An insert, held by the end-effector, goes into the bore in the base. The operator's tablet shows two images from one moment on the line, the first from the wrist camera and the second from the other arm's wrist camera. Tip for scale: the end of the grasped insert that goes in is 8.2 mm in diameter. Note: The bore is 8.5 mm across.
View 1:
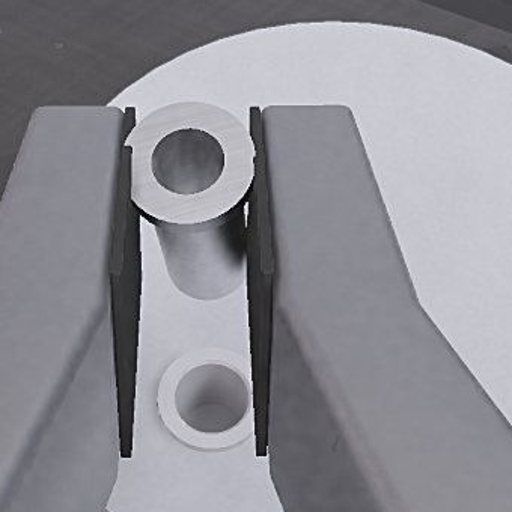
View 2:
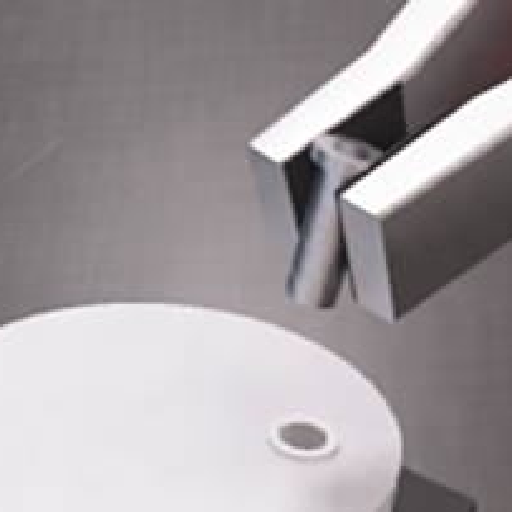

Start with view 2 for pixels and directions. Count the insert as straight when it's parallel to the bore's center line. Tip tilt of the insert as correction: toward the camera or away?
As correction, the tip should be tilted 3° away from the camera.

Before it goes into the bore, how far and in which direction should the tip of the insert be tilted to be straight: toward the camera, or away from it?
3° away from the camera

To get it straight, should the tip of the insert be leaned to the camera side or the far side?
Lean it 3° to the far side.

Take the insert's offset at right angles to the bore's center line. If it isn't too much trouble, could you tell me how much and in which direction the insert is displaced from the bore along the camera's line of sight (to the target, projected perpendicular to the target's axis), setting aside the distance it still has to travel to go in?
2.1 mm toward the camera

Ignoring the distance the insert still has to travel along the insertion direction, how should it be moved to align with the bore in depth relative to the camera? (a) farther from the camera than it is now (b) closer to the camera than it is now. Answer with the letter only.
a

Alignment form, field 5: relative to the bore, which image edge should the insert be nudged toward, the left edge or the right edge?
Right edge

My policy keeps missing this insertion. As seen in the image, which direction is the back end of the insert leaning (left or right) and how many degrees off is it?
Right, 9 degrees

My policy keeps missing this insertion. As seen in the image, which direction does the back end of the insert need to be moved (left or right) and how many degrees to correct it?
Left, 9 degrees

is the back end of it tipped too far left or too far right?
right
